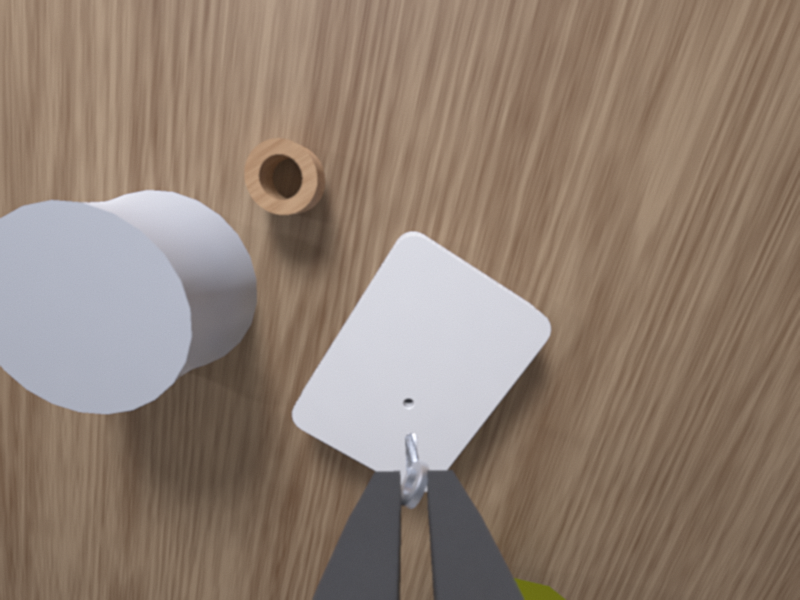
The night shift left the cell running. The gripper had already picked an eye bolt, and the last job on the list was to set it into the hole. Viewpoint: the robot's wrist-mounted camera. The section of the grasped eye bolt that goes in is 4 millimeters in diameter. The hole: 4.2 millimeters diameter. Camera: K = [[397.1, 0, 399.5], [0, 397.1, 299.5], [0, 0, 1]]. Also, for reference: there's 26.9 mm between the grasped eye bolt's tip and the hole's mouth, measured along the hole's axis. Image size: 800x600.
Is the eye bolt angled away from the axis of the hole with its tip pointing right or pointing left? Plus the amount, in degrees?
Left, 2°
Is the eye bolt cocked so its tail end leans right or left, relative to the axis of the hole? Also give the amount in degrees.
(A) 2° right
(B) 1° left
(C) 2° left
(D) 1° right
A
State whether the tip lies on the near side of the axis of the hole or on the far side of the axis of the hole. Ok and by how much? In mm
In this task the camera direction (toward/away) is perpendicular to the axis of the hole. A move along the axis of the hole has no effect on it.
Near side, 2 mm
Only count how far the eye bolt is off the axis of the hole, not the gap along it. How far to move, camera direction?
2 mm away from the camera.
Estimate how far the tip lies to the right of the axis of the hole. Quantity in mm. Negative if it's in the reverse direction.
1
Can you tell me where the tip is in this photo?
[410, 438]
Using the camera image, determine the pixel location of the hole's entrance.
[408, 403]
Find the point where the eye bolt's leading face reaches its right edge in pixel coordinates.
[416, 437]
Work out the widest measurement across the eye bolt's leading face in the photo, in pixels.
12 px
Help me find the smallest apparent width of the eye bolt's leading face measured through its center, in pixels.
11 px
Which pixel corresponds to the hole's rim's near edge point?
[408, 398]
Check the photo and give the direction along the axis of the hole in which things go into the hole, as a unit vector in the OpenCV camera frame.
[0.02, -0.24, 0.97]
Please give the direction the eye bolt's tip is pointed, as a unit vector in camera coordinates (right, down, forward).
[-0.01, -0.24, 0.97]
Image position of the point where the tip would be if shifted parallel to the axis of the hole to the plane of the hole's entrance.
[410, 398]
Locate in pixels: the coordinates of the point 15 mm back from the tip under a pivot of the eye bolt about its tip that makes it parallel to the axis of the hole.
[411, 467]
